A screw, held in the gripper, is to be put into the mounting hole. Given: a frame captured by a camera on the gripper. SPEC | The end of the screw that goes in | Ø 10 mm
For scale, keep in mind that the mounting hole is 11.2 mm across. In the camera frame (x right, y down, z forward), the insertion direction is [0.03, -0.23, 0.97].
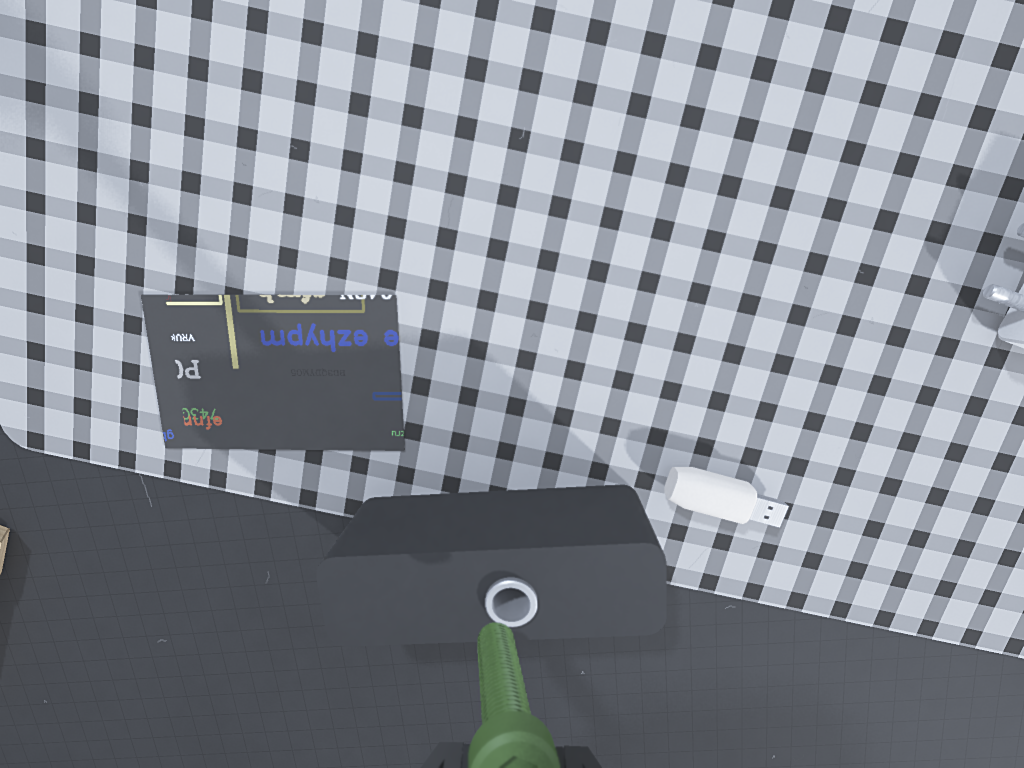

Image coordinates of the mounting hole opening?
x=511, y=605

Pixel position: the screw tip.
x=495, y=640

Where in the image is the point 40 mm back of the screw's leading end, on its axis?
x=508, y=732

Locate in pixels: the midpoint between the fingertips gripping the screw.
x=513, y=752

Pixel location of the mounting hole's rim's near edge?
x=512, y=587

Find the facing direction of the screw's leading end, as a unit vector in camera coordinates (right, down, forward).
[-0.10, 0.04, 0.99]

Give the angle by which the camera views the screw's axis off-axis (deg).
23.7°

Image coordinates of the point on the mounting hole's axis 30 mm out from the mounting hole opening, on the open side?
x=505, y=687

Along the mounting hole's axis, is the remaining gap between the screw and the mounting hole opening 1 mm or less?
no

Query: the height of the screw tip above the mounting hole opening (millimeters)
11.0 mm

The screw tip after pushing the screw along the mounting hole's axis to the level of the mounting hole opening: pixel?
x=498, y=613

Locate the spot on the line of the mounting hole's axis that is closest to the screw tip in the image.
x=509, y=631

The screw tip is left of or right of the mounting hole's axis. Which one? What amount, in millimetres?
left, 3.5 mm

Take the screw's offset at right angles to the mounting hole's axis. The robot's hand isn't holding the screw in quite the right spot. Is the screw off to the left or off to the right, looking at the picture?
It's off to the left.

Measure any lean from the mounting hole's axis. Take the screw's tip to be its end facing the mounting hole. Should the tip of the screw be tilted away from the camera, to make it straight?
No

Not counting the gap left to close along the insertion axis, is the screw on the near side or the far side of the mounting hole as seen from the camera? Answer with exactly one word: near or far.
far

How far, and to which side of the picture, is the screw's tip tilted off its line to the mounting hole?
6.5° to the left

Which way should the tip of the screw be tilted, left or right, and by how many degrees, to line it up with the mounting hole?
Right, 6.5 degrees
